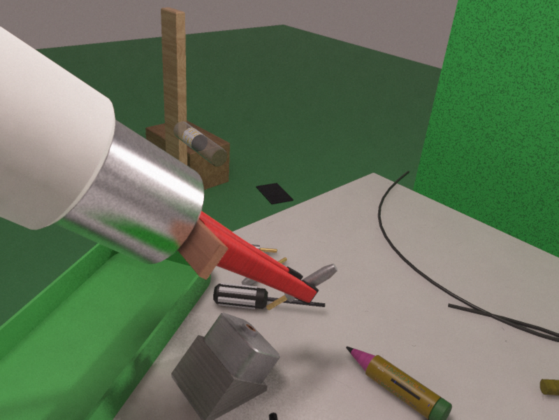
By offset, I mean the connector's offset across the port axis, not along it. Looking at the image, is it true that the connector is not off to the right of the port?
No

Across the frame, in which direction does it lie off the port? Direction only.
right

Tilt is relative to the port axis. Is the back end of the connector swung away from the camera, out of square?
No

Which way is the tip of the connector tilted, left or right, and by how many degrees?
Left, 22 degrees
